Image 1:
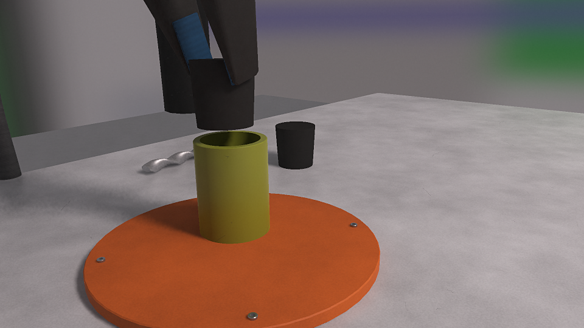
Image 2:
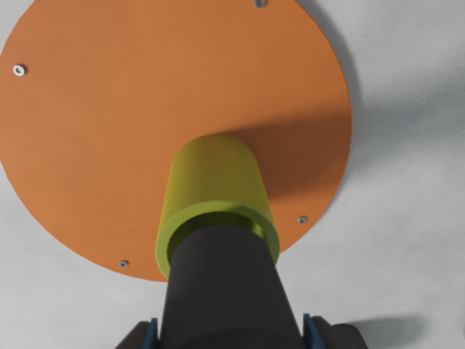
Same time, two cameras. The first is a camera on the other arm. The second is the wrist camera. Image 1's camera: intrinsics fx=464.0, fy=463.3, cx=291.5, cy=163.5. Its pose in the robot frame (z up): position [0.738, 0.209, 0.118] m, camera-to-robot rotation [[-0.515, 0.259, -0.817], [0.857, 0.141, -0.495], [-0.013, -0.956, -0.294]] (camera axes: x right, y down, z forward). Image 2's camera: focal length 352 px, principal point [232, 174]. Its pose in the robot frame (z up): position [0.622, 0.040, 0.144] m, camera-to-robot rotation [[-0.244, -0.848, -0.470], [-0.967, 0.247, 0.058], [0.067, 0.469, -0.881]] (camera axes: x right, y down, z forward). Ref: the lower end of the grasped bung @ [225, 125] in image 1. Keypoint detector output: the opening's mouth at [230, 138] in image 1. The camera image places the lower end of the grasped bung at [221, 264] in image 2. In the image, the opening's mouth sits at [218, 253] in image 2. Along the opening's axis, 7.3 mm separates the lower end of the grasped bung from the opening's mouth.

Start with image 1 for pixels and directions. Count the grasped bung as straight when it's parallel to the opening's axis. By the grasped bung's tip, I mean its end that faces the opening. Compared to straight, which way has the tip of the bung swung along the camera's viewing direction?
Toward the camera
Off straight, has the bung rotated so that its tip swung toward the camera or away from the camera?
Toward the camera
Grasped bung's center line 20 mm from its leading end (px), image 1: [223, 87]
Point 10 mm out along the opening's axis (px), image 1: [229, 120]
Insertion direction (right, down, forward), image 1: [0.01, 0.96, 0.29]
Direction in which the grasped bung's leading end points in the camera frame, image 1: [0.02, 0.97, 0.25]
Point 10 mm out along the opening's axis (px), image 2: [219, 277]
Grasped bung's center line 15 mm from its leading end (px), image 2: [225, 306]
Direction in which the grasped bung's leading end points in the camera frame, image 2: [-0.10, -0.49, 0.86]
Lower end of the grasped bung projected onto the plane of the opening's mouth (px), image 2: [220, 248]
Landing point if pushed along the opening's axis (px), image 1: [226, 139]
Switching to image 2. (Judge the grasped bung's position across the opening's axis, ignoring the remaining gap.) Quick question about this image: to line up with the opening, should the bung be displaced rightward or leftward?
It should be displaced leftward.
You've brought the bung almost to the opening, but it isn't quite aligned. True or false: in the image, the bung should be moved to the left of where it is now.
True
